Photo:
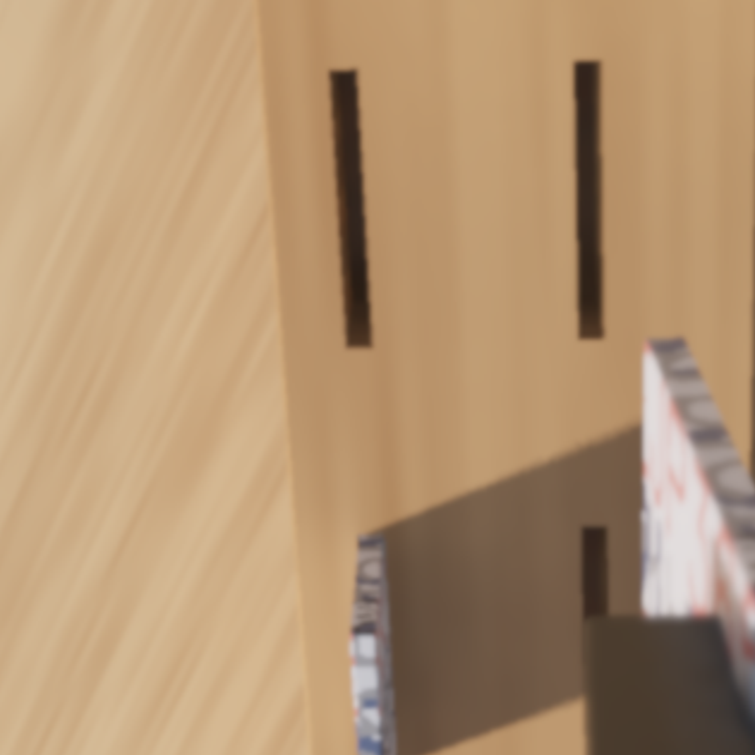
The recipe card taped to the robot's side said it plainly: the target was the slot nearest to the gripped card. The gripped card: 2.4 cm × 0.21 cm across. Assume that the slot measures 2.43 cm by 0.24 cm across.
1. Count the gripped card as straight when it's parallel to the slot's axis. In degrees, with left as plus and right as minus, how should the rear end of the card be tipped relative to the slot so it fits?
+3°
